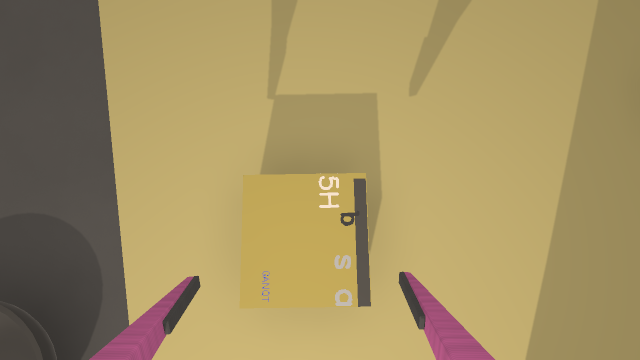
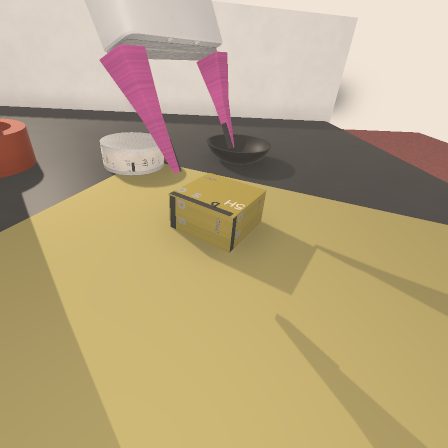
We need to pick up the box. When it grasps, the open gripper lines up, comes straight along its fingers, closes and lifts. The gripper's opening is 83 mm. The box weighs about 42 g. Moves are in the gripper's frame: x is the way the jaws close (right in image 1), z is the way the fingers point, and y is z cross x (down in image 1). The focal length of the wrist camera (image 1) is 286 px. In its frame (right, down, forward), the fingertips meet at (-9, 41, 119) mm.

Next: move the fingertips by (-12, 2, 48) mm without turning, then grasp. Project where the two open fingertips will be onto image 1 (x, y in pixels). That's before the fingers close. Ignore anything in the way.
(212, 234) and (355, 231)

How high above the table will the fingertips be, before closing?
21 mm

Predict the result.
A finger hits the box on the way in.

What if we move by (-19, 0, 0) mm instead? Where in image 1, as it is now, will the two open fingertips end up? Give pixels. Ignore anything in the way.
(155, 281) and (353, 277)
